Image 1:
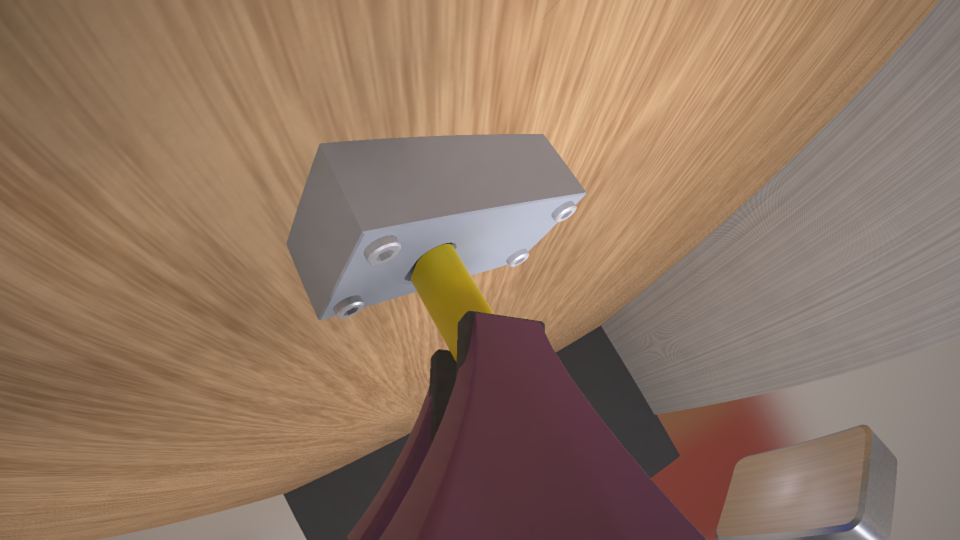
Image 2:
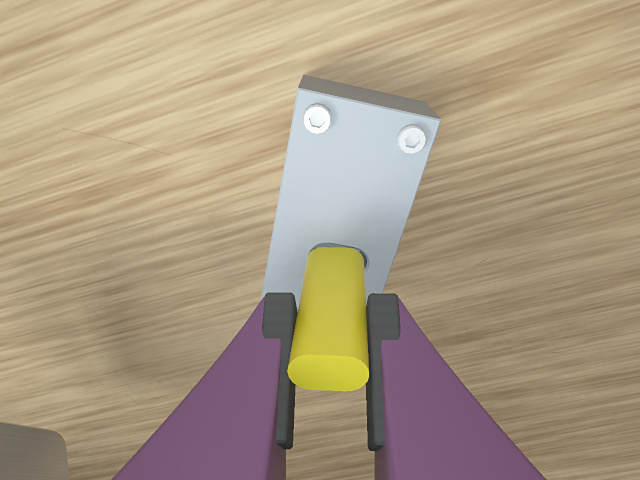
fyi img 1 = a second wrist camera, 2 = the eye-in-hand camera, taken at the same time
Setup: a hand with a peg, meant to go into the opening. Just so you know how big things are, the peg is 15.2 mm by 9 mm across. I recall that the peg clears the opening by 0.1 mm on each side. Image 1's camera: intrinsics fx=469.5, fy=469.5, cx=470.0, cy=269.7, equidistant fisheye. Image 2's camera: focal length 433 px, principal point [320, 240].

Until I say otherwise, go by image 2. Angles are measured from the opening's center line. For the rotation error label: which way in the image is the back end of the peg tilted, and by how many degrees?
Left, 2°
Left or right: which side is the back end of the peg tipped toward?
Left
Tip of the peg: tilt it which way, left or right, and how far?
2° to the left
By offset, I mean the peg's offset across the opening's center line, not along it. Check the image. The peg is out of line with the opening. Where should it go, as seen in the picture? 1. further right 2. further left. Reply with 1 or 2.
1
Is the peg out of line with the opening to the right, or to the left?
left
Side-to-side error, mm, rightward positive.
-0.8 mm
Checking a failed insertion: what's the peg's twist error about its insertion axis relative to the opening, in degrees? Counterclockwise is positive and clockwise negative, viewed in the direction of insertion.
12°
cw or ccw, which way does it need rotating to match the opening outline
cw
